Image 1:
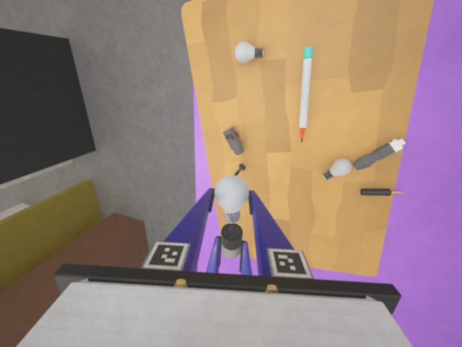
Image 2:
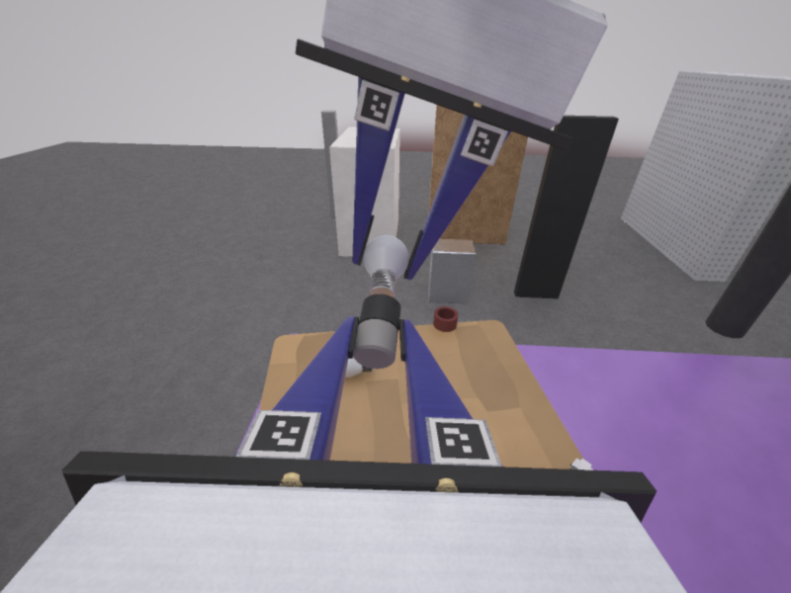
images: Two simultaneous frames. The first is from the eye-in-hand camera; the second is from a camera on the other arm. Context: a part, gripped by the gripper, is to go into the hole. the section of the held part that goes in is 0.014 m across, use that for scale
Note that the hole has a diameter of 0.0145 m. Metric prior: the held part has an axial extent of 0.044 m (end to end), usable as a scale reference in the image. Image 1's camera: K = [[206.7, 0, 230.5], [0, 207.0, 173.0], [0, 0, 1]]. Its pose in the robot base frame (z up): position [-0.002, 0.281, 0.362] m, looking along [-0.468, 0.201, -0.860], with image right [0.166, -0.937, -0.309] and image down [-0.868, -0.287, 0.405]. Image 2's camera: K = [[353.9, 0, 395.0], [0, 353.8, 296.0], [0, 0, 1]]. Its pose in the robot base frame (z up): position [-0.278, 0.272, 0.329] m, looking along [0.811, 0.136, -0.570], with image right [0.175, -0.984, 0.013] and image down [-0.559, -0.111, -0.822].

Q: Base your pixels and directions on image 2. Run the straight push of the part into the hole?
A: Not yet. Swing the part's tail end 2° right and 2° to the near side, pivoting on its leading end. Shift the part 0.9 mm right and 6.0 mm to the near side. Then guide it straight in.

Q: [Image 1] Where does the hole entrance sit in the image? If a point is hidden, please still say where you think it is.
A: (231, 231)

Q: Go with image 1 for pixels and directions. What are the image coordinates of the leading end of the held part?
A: (232, 217)

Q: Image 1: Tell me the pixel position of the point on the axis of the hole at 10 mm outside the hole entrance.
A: (232, 225)

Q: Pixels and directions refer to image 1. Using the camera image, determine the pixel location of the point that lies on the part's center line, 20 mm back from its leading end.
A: (231, 201)

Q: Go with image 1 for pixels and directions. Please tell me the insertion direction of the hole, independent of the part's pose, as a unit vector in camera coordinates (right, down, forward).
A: [-0.01, 0.76, 0.65]

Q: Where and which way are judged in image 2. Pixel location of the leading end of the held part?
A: (382, 295)

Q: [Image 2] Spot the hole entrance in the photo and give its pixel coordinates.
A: (382, 306)

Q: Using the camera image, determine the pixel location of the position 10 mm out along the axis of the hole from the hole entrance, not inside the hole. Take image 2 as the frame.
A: (384, 291)

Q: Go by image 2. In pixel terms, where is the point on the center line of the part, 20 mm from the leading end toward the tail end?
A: (384, 270)

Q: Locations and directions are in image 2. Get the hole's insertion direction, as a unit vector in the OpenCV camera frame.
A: [-0.10, 0.75, -0.65]

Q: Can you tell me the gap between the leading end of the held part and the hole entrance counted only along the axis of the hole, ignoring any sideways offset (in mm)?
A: 12.3

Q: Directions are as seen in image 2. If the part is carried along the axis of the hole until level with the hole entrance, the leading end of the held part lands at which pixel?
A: (379, 312)

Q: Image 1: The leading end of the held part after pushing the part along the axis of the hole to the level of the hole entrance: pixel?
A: (232, 225)

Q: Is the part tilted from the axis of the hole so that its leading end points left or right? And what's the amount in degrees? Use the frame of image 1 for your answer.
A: 2° right

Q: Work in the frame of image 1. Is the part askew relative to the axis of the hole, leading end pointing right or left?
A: right
